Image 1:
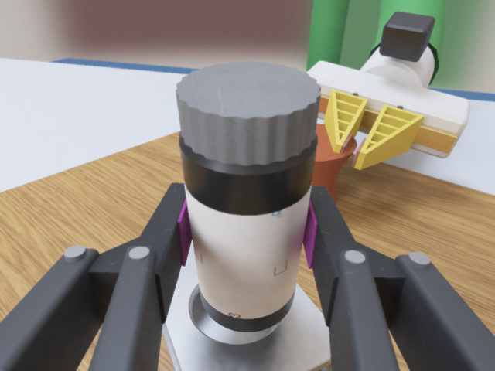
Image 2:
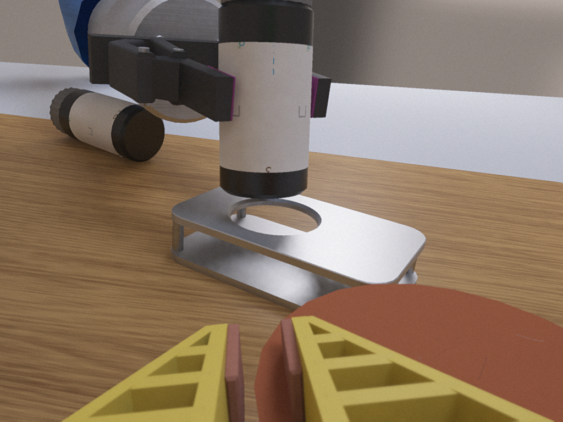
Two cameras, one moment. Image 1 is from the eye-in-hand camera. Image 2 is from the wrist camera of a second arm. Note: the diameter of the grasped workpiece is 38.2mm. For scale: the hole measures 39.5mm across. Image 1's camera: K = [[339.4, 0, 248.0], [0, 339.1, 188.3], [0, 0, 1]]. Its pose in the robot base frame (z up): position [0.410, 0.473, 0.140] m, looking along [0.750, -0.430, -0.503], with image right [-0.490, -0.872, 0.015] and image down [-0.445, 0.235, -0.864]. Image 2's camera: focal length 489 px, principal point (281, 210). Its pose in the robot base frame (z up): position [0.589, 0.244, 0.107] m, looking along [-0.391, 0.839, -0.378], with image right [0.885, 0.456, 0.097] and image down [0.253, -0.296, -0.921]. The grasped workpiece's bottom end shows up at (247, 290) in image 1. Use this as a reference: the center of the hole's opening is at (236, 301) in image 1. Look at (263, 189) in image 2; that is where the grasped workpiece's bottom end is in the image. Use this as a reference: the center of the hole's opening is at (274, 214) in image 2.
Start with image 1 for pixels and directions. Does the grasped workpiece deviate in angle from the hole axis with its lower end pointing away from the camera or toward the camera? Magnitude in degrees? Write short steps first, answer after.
Lower end at (247, 290)
50 mm back along its center line: (247, 197)
If it were straight, that would be at (249, 185)
The difference has a component of 11.3 px toward the camera
At about 1.55 px/mm, that's 11.3 / 1.55 = 7.3 mm
Its top leans asin(7.3 / 50) = 8° that way, so its lower end points away from the camera
So: Away, 8°
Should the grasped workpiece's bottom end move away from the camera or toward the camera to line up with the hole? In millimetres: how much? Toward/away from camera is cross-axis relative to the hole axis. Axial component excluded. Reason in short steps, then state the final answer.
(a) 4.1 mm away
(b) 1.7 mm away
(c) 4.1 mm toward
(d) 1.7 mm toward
Image 1: lower end at (247, 290), hole at (236, 301)
Image 2: lower end at (263, 189), hole at (274, 214)
Let g be the gap along the axis, d the offset away from image 1's camera, and s the offset to the right in image 1
s ≈ 4.4 mm
In image 1 it looks 4.1 mm out along the axis: 0.66 g + 0.75 d - 0.02 s = 4.1
In image 2 it looks 10.4 mm out along the axis: 0.92 g - 0.31 d - 0.22 s = 10.4
Solving: g = 11.0 mm, d = -4.1 mm
So: a
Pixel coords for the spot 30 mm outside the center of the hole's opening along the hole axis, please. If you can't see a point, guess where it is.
(236, 248)
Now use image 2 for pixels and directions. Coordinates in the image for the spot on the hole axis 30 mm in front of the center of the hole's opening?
(281, 149)
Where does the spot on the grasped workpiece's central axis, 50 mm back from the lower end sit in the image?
(265, 71)
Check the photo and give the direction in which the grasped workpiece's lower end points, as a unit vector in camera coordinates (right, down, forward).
[-0.02, 0.97, 0.26]
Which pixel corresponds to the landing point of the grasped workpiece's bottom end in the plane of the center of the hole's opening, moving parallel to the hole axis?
(261, 212)
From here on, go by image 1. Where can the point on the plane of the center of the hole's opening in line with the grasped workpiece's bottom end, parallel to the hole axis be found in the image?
(247, 309)
